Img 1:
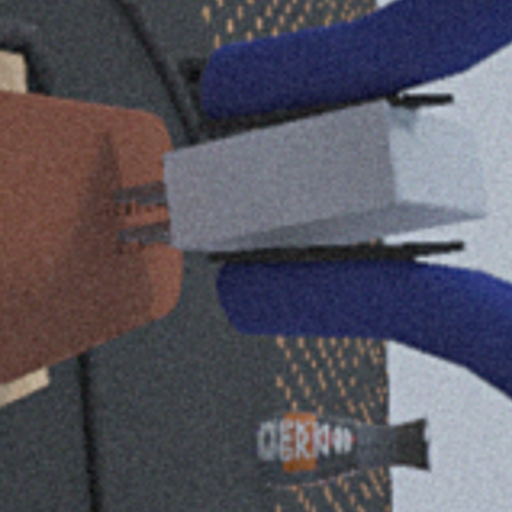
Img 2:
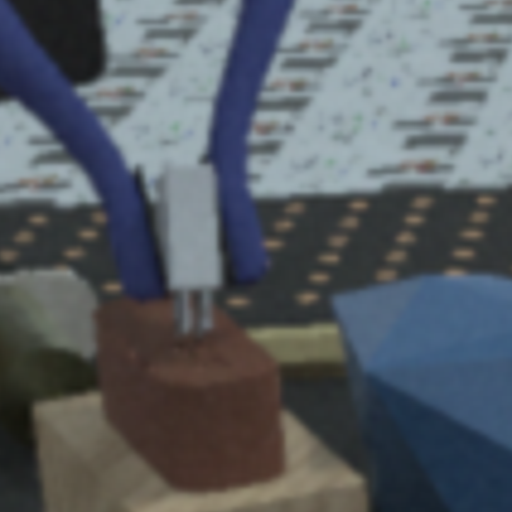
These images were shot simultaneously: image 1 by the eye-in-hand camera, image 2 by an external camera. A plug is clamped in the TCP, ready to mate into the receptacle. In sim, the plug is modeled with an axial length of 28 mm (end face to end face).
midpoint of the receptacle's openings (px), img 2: (199, 354)

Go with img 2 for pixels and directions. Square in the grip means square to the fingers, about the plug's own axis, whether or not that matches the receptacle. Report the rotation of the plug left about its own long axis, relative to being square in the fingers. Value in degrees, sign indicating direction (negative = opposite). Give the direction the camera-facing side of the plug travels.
7

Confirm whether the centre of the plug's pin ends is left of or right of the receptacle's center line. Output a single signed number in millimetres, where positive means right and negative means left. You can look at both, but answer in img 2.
-1

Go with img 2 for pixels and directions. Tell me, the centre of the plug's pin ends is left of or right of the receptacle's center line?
left
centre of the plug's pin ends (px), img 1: (164, 221)

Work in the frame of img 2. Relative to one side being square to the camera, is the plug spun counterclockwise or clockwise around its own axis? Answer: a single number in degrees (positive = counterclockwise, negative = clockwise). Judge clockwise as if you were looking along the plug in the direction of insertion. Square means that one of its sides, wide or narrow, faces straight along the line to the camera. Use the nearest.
6
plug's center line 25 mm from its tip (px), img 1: (410, 169)
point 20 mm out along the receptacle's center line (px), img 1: (349, 208)
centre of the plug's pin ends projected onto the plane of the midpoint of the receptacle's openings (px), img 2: (195, 349)

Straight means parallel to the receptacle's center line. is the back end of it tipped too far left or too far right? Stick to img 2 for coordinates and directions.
right

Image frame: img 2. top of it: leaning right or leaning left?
right

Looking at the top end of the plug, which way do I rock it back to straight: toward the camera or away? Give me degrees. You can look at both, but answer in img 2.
Toward the camera, 21°

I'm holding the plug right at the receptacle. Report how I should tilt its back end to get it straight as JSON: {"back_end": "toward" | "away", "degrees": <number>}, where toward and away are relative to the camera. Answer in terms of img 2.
{"back_end": "toward", "degrees": 21}
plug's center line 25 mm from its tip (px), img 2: (184, 187)
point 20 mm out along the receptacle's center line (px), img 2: (188, 242)
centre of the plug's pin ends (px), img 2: (193, 331)

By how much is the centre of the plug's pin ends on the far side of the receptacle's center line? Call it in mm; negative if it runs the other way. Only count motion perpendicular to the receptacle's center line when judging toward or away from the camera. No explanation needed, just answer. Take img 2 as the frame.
3

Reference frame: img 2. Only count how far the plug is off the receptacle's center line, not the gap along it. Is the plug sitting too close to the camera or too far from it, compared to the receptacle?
Too far

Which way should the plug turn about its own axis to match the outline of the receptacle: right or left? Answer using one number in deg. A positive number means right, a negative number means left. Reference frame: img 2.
8
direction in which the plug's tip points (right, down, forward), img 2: [0.08, 0.99, -0.10]
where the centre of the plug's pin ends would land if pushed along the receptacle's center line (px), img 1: (131, 223)
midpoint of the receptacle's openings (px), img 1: (140, 222)
